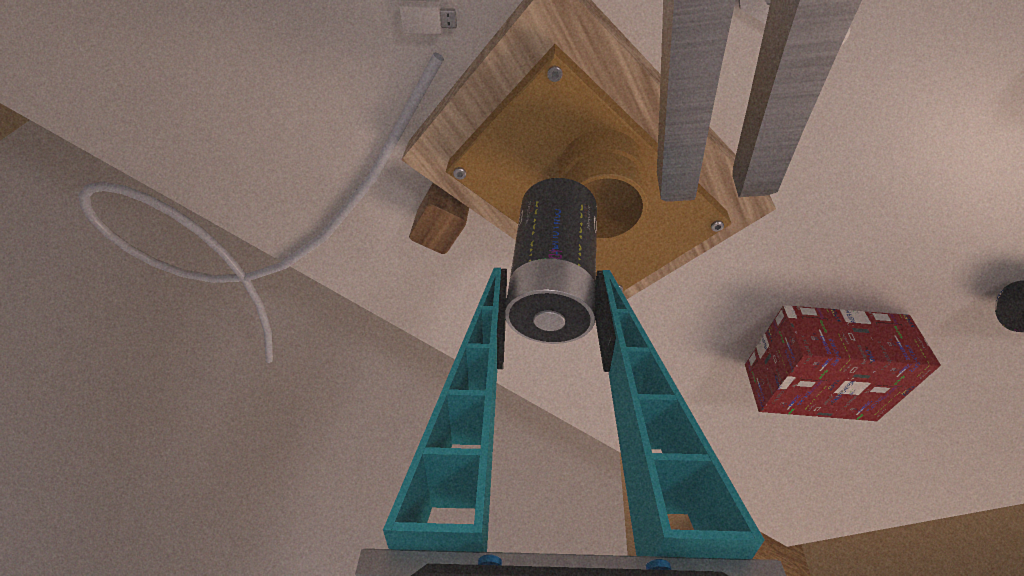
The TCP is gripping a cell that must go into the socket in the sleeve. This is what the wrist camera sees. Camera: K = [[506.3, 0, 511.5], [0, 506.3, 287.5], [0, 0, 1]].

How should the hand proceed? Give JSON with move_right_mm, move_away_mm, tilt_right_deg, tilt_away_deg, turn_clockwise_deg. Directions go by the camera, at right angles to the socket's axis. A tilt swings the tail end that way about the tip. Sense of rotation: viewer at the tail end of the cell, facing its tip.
{"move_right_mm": 20.2, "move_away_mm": 7.2, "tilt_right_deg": 3, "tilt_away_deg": -4, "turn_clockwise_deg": 0}
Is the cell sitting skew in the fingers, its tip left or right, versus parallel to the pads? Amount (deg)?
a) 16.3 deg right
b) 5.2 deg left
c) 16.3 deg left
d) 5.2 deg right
d
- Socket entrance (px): [604, 209]
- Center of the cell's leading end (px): [558, 207]
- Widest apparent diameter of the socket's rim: 76 px
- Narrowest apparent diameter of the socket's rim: 59 px
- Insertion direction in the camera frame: [0.07, -0.73, 0.69]
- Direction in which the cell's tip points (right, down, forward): [0.11, -0.77, 0.63]
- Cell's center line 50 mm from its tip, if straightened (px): [558, 290]
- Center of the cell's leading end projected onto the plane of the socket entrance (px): [558, 199]
